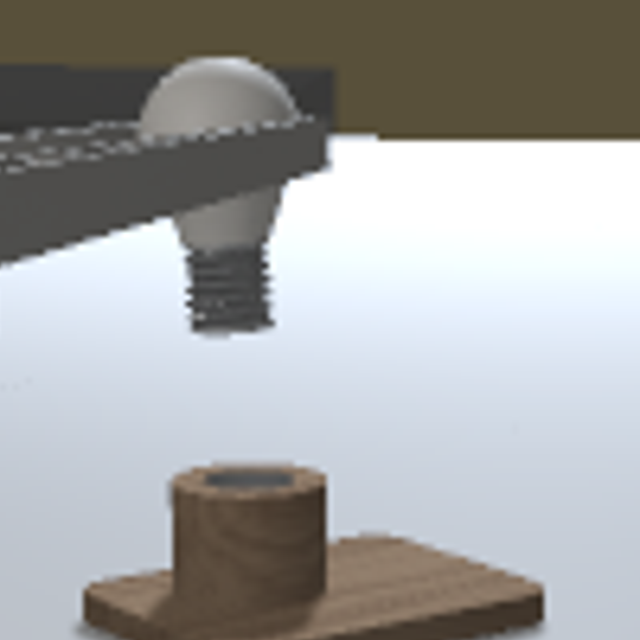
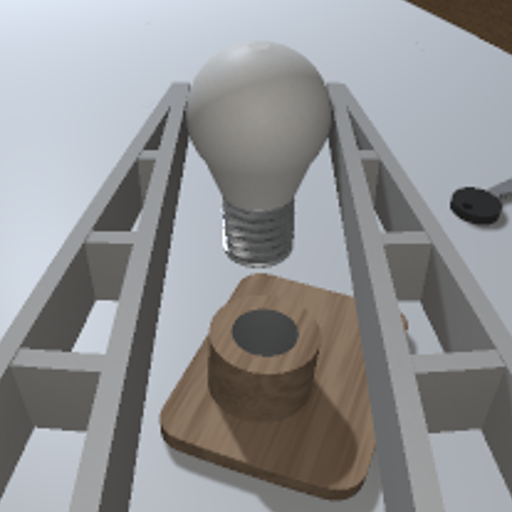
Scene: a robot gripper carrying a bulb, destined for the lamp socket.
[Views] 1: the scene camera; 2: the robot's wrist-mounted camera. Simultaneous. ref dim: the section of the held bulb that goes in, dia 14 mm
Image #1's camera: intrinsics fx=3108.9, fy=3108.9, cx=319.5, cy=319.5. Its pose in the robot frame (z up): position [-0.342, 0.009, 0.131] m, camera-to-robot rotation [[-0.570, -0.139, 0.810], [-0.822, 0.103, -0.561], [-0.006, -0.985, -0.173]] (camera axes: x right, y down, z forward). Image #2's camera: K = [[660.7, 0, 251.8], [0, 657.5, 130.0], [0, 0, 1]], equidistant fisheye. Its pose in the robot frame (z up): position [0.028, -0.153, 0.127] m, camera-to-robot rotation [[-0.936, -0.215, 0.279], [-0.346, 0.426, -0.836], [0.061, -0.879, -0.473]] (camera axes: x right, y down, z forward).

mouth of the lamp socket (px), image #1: (249, 479)
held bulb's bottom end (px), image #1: (232, 328)
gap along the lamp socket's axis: 24 mm
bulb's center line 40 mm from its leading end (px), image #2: (258, 57)
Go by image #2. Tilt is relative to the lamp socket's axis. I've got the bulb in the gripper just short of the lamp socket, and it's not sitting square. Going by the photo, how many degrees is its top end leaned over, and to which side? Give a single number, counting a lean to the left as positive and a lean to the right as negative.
4°
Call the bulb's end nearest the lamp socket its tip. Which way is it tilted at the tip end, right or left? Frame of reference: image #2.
right
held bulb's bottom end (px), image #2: (258, 247)
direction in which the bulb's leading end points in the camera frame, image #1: [0.06, 0.99, 0.14]
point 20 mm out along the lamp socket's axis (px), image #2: (272, 263)
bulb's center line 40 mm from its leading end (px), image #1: (215, 71)
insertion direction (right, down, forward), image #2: [-0.06, 0.88, 0.47]
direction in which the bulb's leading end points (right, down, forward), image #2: [0.00, 0.88, 0.48]
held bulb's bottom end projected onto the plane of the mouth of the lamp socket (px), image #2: (251, 331)
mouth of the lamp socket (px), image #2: (265, 332)
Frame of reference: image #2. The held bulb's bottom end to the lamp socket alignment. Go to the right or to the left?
right
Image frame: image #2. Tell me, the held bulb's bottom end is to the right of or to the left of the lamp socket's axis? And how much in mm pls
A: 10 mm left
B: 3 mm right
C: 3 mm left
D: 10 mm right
C
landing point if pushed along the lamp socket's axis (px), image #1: (233, 477)
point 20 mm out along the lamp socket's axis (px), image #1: (247, 354)
